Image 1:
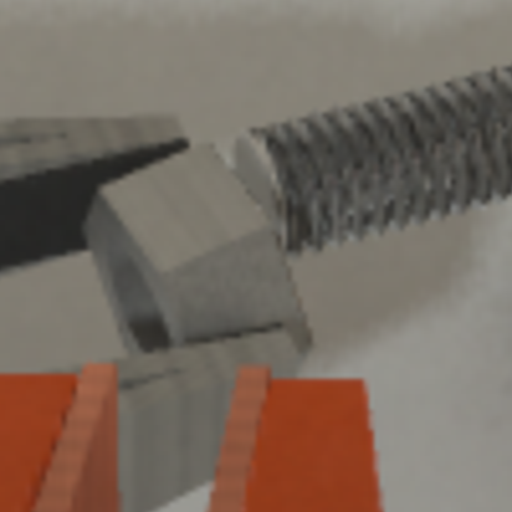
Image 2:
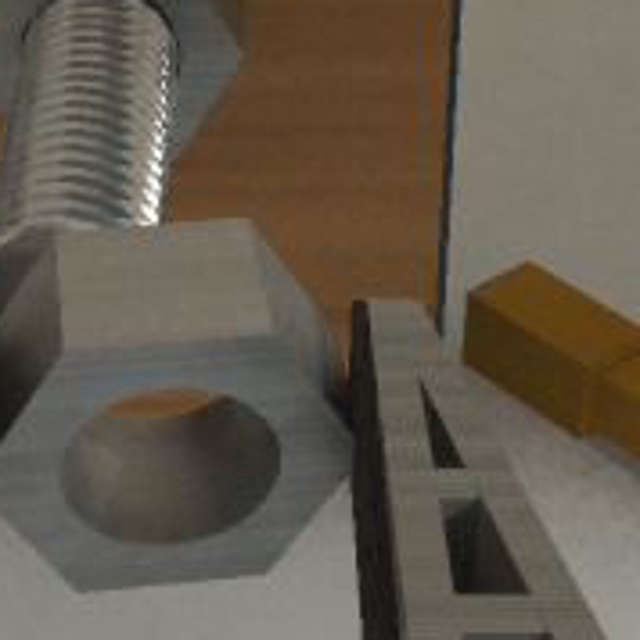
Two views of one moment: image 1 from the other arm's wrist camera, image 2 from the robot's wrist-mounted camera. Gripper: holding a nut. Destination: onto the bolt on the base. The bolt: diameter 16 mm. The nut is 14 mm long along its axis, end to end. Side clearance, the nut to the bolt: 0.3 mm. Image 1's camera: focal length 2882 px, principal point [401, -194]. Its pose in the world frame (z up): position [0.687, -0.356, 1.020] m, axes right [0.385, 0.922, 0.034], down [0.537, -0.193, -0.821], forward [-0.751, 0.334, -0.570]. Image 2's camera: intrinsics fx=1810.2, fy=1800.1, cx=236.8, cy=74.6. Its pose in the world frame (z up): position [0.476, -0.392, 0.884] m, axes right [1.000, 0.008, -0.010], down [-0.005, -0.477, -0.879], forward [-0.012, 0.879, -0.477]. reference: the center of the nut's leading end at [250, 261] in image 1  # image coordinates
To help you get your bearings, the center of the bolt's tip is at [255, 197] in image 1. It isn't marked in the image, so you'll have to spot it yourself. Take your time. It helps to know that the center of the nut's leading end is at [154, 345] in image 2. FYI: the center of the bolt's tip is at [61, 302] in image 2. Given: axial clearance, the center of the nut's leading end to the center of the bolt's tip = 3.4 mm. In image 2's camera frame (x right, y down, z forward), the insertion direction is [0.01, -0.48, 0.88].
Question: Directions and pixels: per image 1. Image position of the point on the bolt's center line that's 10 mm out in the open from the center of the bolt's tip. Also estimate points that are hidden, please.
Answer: [171, 218]
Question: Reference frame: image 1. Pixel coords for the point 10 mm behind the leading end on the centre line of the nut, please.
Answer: [170, 298]
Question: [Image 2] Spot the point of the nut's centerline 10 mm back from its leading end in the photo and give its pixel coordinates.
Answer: [166, 434]
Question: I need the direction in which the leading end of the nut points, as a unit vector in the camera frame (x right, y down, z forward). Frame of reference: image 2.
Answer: [-0.13, -0.56, 0.82]
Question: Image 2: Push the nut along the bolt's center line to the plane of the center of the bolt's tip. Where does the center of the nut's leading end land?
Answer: [156, 320]
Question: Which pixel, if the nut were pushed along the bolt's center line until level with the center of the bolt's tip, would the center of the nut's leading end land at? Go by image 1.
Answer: [279, 254]
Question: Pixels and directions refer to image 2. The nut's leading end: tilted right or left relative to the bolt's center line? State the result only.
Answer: left
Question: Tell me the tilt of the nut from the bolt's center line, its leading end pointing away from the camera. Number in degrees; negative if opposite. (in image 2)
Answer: -5
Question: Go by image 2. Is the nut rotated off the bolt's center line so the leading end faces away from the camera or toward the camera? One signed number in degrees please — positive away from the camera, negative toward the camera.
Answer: -5
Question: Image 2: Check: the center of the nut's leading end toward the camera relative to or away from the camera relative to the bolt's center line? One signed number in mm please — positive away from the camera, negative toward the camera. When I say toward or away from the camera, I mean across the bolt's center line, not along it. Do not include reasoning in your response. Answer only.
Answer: +0.8
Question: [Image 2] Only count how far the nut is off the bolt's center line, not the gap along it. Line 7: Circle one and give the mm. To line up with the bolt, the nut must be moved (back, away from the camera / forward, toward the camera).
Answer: Forward, toward the camera, 0.8 mm
